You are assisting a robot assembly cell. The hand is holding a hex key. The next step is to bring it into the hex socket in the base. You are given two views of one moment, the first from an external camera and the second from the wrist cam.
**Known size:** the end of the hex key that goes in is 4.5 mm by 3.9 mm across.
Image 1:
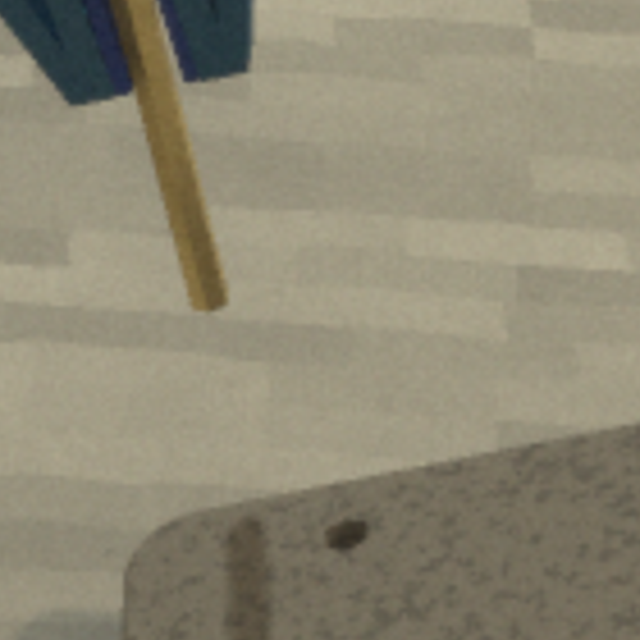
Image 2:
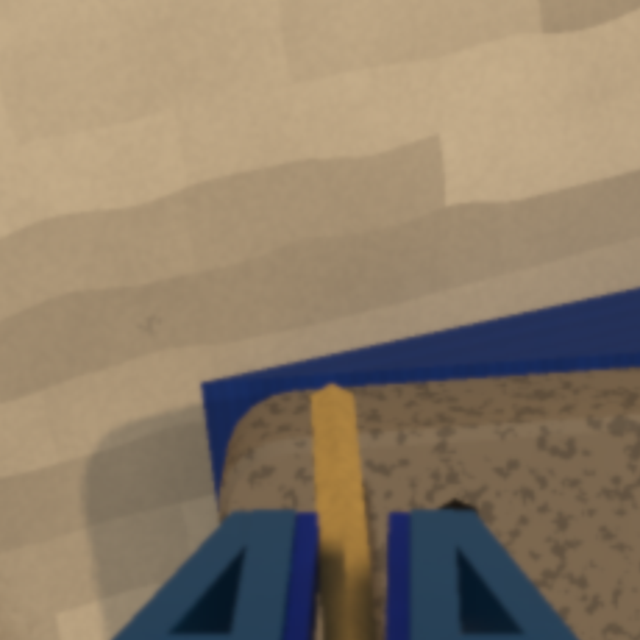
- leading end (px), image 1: [210, 302]
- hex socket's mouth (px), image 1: [346, 535]
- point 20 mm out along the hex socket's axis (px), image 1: [298, 387]
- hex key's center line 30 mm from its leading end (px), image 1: [150, 68]
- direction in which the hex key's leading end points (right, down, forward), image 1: [0.25, 0.77, 0.59]
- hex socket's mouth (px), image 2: [456, 521]
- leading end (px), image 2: [332, 405]
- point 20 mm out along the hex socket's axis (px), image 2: [460, 616]
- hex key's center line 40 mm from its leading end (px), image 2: [347, 621]
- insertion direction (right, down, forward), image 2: [-0.01, -0.48, 0.88]
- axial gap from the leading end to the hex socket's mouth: 0.0176 m
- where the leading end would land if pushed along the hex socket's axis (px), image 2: [338, 332]
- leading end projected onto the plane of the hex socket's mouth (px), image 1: [253, 427]
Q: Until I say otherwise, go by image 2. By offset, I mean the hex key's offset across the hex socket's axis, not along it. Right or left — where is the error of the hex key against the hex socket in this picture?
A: Left
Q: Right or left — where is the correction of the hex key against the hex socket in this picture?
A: Right
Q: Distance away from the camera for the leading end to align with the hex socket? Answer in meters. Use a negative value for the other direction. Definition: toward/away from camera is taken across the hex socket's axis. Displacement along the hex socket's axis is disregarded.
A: 0.0207
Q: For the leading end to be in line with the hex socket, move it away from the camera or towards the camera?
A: away
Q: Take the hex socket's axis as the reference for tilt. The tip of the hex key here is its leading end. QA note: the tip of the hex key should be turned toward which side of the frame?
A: Right
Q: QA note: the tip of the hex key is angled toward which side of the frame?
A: Left
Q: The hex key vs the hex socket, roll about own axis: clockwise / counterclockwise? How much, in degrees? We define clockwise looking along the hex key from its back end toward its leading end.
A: clockwise, 4 degrees
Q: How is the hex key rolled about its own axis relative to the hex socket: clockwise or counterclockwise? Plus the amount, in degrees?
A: clockwise, 4 degrees
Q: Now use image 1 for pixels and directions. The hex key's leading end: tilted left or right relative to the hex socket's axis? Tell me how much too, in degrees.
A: left, 3 degrees
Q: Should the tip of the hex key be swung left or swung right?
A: It should be swung right.
